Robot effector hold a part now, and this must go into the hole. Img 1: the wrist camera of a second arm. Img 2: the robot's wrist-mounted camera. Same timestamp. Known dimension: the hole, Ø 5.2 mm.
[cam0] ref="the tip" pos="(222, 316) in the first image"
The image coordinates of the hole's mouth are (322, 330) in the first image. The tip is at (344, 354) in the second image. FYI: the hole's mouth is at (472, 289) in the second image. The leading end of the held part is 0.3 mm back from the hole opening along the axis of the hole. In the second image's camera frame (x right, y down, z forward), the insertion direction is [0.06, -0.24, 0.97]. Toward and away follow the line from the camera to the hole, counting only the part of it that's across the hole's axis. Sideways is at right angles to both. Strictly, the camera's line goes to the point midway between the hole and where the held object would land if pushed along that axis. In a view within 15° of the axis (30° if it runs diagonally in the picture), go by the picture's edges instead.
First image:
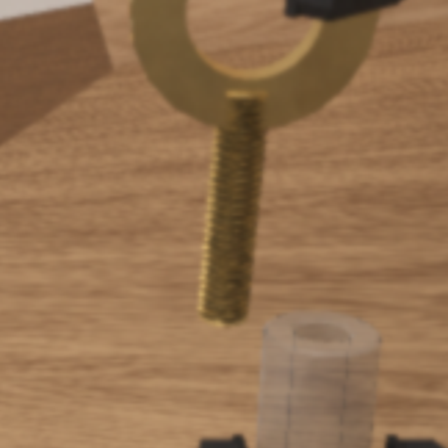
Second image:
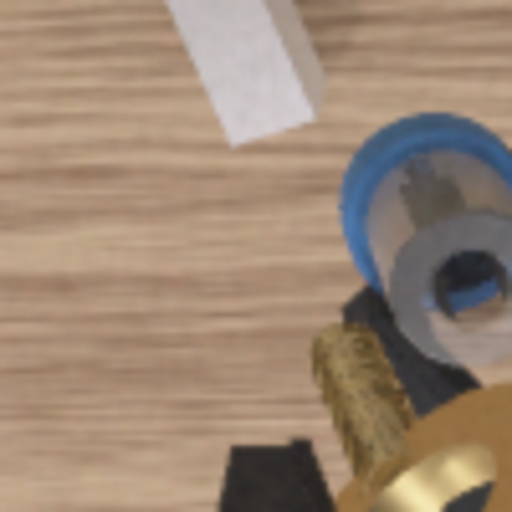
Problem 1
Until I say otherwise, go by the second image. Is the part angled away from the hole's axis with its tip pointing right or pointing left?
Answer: Left
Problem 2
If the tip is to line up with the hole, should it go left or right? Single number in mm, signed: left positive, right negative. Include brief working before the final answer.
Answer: Tip at (344, 354), hole at (472, 289)
Gap along the axis ≈ 0.3 mm
Pushed straight in, it lands at (343, 353)
Its miss has a component of 142.4 px left
Scale that way ≈ 15.23 px/mm
Offset = 142.4 / 15.23 = 9.3 mm
Answer: -9.3
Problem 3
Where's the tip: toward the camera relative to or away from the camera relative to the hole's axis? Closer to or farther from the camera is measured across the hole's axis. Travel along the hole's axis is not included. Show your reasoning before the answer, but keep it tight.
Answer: The second image: tip at (344, 354), hole at (472, 289)
The first image: tip at (222, 316), hole at (322, 330)
Let g be the gap along the axis, d the offset away from the second image's camera, and s the offset to the right in the second image
s ≈ -9.4 mm
In the second image it looks 0.5 mm out along the axis: 0.31 g + 0.95 d + 0.09 s = 0.5
In the first image it looks 0.5 mm out along the axis: 0.93 g - 0.36 d - 0.07 s = 0.5
Solving: g = 0.3 mm, d = 1.3 mm
Answer: Away
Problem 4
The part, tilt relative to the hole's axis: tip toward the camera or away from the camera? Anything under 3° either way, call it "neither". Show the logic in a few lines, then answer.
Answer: If it were straight, the part would be seen about 18° from end-on
It's seen about 22° from end-on
Its rear end leans 22 - 18 = 4° away from the camera, so its tip points toward the camera
Answer: Toward
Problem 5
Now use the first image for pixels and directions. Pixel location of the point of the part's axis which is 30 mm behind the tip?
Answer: (252, 5)
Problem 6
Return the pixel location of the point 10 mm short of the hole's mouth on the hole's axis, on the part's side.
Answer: (330, 229)
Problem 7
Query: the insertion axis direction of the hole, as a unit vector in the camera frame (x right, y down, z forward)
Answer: [0.00, 0.94, 0.35]
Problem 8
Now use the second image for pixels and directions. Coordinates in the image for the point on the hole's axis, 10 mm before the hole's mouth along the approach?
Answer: (493, 335)
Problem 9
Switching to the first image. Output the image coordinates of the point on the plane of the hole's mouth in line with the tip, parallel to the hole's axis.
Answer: (222, 319)
